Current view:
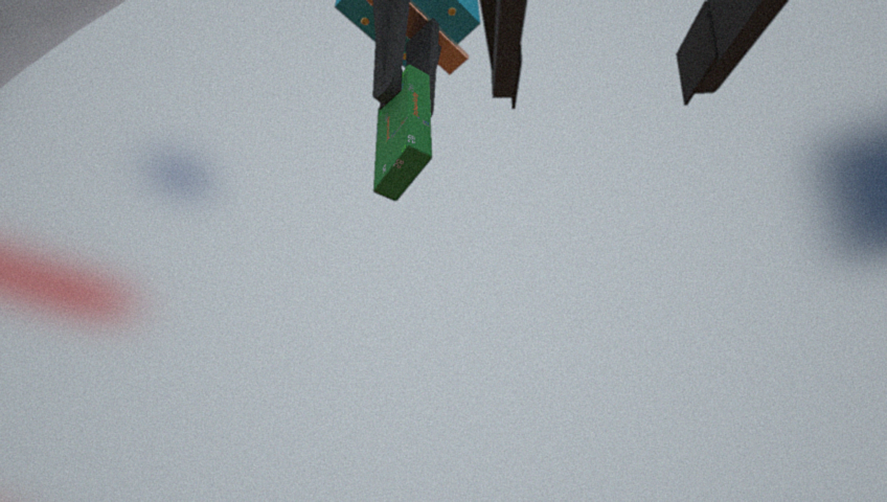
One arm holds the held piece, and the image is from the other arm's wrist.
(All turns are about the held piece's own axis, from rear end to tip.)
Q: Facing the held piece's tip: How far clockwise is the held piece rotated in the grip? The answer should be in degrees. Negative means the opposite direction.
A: -12
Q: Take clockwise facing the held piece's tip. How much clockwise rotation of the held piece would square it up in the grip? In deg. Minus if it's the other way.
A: +12
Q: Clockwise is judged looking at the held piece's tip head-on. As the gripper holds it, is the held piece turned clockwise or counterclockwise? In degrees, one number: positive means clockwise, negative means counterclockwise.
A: -12
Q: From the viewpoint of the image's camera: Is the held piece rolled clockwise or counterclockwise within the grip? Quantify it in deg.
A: counterclockwise, 12°
